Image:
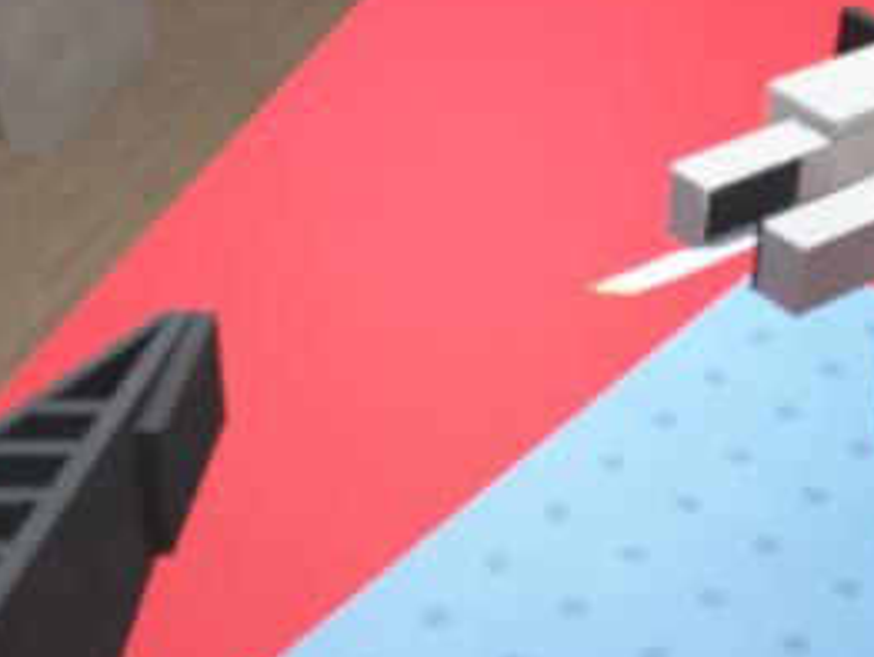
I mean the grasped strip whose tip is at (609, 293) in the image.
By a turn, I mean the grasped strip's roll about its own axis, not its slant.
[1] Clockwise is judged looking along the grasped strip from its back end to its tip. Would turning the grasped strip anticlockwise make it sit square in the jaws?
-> yes

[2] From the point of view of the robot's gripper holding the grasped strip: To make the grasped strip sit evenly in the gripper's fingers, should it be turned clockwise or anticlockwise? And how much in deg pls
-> 26° anticlockwise

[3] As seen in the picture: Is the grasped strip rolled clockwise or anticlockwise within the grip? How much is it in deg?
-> 26° anticlockwise
